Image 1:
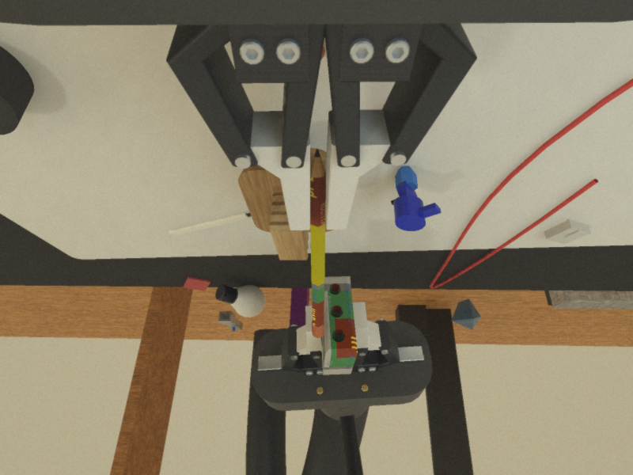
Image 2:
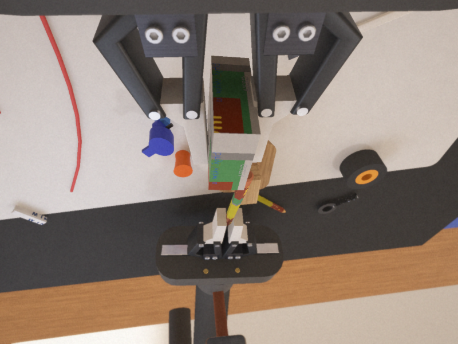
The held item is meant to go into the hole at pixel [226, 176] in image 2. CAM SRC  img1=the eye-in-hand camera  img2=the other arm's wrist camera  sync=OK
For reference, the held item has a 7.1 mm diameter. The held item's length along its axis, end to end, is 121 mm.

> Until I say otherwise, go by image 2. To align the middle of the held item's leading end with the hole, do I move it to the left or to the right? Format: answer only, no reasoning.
left

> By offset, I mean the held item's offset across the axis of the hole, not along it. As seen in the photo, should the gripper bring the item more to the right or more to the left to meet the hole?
It should bring it more to the left.

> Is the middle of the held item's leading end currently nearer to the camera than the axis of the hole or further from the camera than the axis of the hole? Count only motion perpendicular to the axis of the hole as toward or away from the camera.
further

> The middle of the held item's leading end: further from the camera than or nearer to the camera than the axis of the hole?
further

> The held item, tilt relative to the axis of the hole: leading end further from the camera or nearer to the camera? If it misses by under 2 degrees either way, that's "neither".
nearer

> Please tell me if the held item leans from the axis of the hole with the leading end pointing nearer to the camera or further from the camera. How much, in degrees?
10 degrees nearer
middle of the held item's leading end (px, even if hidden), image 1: (318, 333)
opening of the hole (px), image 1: (338, 335)
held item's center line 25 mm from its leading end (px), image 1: (318, 308)
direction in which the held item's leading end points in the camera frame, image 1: [0.01, 0.70, 0.71]
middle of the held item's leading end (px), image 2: (247, 174)
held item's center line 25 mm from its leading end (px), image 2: (241, 190)
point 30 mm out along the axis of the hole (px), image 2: (222, 202)
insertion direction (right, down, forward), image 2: [0.11, -0.55, -0.83]
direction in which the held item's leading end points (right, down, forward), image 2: [0.10, -0.40, -0.91]
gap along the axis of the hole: 1 mm
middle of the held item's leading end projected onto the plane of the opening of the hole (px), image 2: (247, 174)
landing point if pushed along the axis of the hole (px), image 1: (318, 333)
